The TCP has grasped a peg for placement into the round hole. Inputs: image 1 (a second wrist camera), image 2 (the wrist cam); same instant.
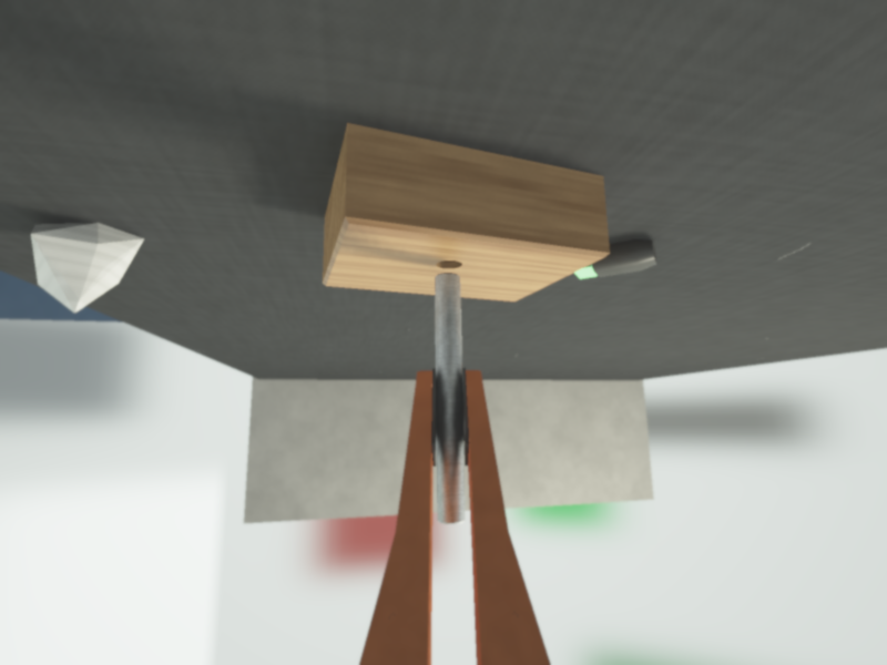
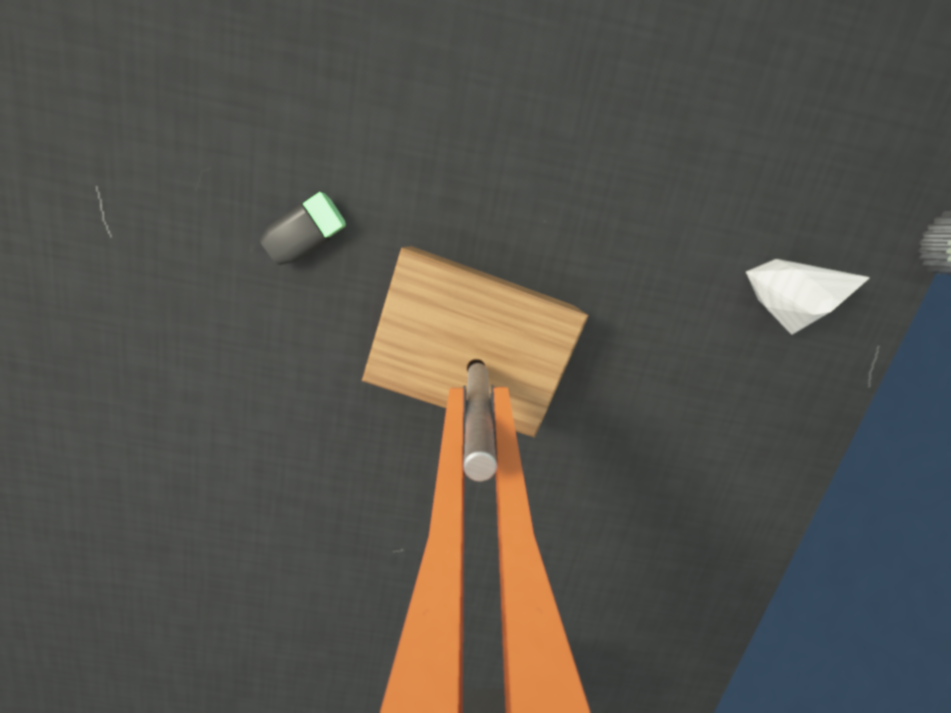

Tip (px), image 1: (447, 276)
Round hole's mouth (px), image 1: (449, 264)
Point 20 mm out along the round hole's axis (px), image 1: (450, 331)
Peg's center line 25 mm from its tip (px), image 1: (448, 361)
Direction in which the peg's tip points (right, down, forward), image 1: [-0.01, -0.98, 0.17]
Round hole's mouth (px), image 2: (476, 368)
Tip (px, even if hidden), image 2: (477, 372)
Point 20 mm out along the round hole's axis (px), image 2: (476, 385)
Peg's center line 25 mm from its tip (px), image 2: (478, 396)
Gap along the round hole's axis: 3.7 mm
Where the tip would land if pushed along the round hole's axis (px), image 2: (477, 369)
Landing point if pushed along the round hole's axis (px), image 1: (447, 264)

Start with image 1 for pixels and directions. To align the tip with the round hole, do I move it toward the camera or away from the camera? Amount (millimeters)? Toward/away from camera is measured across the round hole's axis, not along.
Away, 0.5 mm
